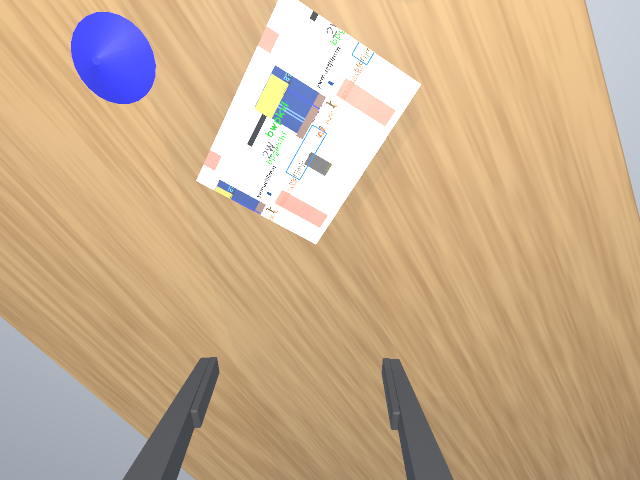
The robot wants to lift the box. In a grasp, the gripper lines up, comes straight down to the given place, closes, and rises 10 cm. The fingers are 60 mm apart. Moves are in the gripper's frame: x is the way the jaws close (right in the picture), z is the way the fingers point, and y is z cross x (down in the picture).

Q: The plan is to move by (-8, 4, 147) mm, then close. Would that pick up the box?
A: No

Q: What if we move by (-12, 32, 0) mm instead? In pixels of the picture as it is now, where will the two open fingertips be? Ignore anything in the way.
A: (200, 423) and (347, 425)

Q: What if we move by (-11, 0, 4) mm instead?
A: (191, 355) and (350, 356)
